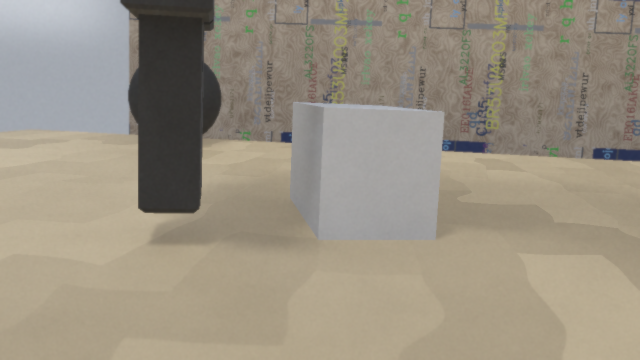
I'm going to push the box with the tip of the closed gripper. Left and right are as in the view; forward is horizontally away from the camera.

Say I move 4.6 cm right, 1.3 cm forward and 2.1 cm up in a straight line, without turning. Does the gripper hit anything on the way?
Yes.
